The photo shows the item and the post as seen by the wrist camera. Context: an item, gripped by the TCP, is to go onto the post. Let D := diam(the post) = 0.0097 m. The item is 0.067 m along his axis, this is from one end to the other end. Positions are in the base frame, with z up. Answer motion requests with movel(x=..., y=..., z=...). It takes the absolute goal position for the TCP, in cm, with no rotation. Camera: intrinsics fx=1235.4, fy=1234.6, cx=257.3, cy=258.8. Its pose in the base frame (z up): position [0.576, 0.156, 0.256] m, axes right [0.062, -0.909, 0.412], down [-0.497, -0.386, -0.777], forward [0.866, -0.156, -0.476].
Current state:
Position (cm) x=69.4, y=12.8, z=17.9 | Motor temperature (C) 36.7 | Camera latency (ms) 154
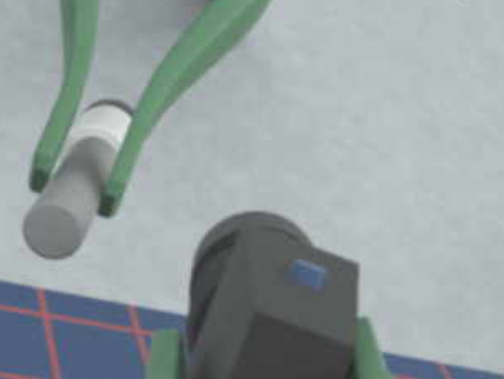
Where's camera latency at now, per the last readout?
154 ms
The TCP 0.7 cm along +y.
movel(x=69.4, y=13.5, z=17.9)
